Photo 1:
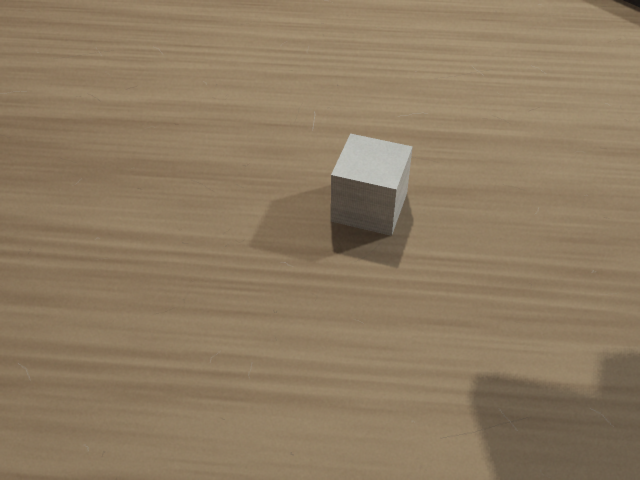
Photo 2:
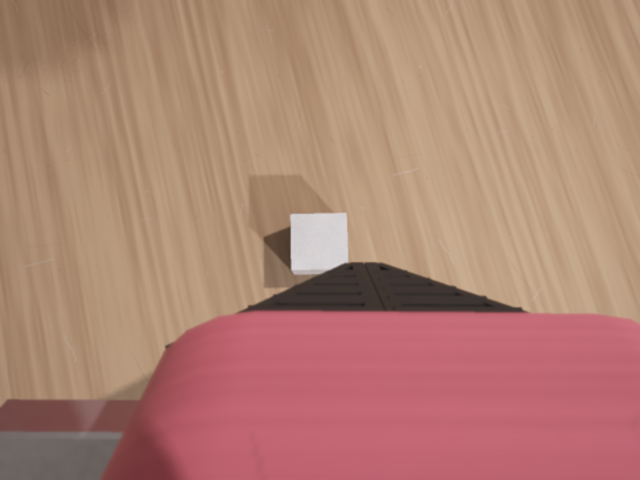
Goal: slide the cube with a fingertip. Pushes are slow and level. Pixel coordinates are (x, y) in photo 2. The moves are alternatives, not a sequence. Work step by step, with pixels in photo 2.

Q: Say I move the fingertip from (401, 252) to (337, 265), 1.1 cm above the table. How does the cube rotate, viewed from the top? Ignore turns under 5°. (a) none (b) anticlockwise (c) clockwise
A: Center of mass: (319, 245)
Looking along the push, its line passes 1.1 cm left of the center of mass.
Pushing on the left turns it clockwise.
Answer: c

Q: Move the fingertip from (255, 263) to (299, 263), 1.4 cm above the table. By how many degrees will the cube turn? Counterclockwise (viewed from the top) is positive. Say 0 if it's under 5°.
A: Center of mass: (319, 245)
Looking along the push, its line passes 0.9 cm right of the center of mass.
Pushing on the right turns it counterclockwise.
Answer: 31

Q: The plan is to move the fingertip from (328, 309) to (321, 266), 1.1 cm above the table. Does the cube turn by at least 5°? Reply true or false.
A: Center of mass: (319, 245)
The line of the push goes through the center of mass.
That leaves almost no lever to turn it.
Answer: false

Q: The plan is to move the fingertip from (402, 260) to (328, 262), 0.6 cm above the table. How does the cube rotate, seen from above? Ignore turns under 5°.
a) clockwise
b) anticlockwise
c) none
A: Center of mass: (319, 245)
Looking along the push, its line passes 0.7 cm left of the center of mass.
Pushing on the left turns it clockwise.
Answer: a

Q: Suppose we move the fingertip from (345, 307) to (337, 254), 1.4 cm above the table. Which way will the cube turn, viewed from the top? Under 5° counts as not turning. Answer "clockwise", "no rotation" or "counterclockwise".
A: Center of mass: (319, 245)
Looking along the push, its line passes 0.8 cm right of the center of mass.
Pushing on the right turns it counterclockwise.
Answer: counterclockwise
